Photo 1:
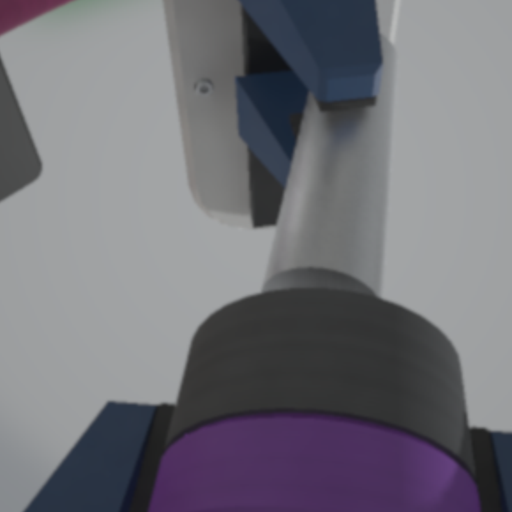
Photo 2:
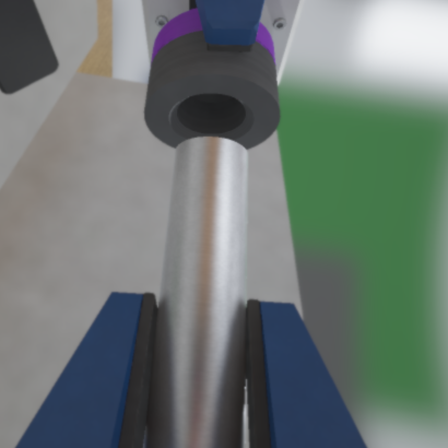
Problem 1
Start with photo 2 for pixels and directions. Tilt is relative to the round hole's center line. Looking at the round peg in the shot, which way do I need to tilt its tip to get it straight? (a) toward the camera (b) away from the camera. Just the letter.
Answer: b

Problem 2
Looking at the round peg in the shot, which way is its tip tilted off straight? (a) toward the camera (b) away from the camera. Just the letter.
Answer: a

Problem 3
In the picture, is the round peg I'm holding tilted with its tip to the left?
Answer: No

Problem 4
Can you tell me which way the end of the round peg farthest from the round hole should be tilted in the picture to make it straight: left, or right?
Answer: Right

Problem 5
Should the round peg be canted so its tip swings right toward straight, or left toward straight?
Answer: Left

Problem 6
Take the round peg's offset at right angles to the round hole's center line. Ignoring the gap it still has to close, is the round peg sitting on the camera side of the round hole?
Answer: Yes

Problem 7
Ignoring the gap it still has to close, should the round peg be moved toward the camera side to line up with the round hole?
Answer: No
